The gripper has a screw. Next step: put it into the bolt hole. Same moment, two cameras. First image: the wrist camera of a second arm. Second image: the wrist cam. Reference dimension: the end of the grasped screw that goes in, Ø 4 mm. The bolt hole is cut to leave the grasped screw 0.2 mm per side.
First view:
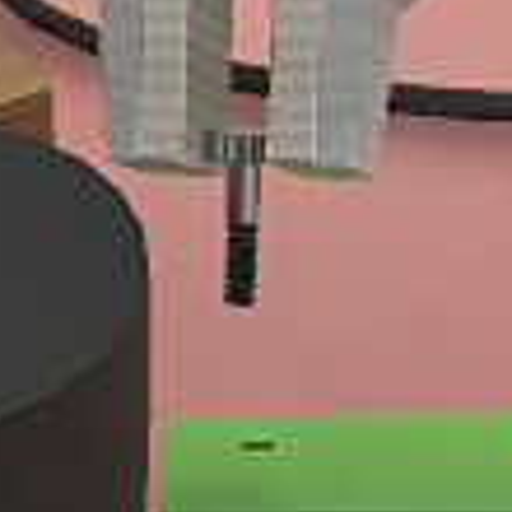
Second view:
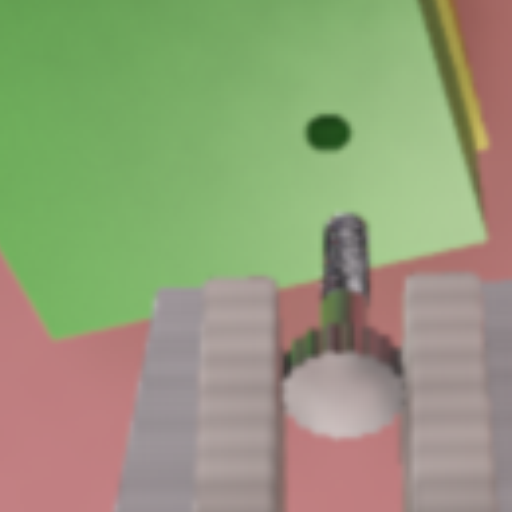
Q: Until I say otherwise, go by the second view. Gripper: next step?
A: Move the screw 1.5 mm left and 3.0 mm farther from the camera. Then slide it straight in.
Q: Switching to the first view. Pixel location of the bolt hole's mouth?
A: (257, 445)
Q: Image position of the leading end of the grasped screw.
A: (239, 304)
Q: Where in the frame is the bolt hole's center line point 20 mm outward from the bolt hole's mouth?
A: (258, 280)
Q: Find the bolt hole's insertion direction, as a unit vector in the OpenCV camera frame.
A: [0.00, 0.97, 0.25]
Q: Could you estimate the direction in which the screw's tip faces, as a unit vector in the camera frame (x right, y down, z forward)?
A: [-0.02, 0.96, 0.26]
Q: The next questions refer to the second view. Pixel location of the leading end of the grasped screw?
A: (346, 229)
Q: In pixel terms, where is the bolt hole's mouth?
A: (328, 133)
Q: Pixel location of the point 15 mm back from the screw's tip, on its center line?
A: (344, 352)
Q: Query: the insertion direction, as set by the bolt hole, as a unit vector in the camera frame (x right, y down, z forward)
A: [0.02, -0.74, 0.68]
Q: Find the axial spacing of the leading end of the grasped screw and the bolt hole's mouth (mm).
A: 17.6 mm
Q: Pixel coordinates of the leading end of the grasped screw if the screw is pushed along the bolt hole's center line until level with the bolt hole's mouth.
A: (344, 106)
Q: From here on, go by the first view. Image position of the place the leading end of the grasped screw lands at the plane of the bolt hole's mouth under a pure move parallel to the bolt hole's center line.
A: (238, 450)
